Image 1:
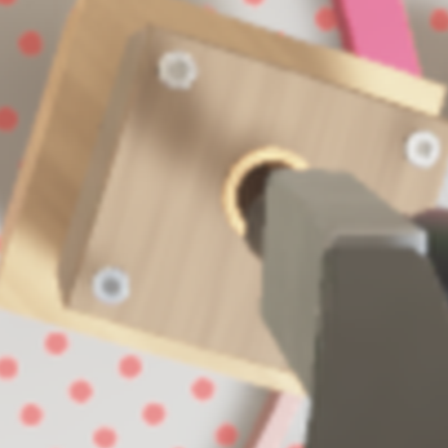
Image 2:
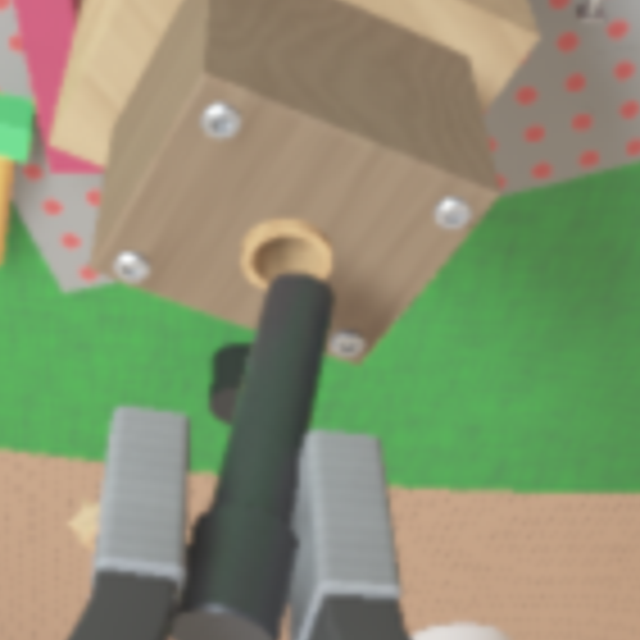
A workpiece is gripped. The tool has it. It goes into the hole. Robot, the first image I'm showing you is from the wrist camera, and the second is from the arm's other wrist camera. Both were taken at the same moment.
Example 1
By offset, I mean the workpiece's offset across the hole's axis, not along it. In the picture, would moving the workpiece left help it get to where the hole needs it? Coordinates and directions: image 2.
Yes
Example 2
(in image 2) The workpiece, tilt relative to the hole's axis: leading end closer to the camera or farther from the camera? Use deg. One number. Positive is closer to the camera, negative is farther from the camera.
-2
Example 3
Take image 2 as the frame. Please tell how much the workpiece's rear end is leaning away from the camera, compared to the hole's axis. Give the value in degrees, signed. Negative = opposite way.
-2
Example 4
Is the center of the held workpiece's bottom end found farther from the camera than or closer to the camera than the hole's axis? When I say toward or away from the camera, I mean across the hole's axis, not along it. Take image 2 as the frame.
Closer
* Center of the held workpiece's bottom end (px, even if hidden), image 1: (274, 226)
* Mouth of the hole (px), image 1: (272, 197)
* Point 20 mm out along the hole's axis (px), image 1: (304, 209)
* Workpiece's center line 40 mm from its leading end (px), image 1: (415, 265)
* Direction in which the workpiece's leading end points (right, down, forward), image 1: [-0.14, -0.01, 0.99]
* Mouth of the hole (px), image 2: (286, 261)
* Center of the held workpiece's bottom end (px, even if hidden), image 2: (301, 291)
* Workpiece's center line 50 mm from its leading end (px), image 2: (236, 573)
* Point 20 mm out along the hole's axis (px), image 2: (287, 359)
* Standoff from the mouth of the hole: 0.0092 m
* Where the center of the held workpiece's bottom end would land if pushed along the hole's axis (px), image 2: (300, 248)
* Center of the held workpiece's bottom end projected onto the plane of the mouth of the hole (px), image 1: (261, 219)
